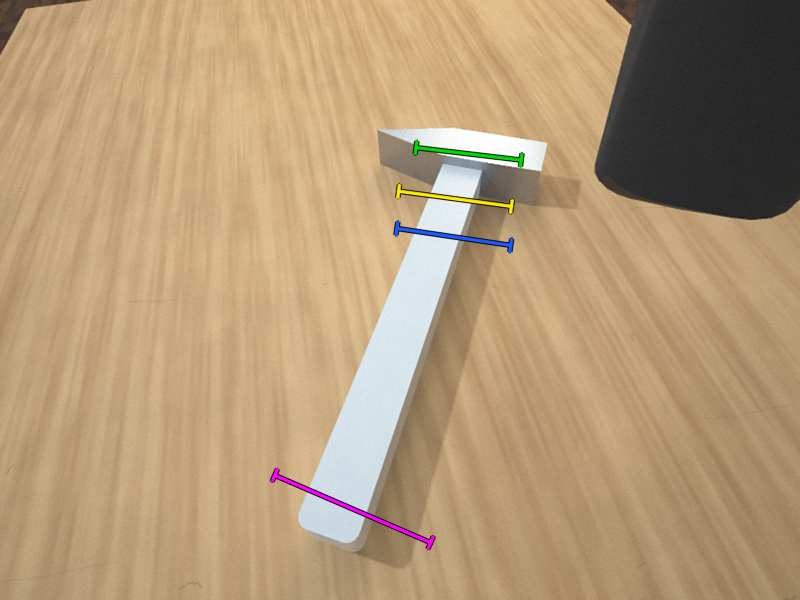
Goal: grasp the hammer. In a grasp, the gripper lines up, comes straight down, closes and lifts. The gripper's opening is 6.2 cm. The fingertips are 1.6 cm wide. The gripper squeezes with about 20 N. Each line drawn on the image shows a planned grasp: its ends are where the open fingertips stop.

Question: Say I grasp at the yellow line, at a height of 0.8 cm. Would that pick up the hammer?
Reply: Yes.
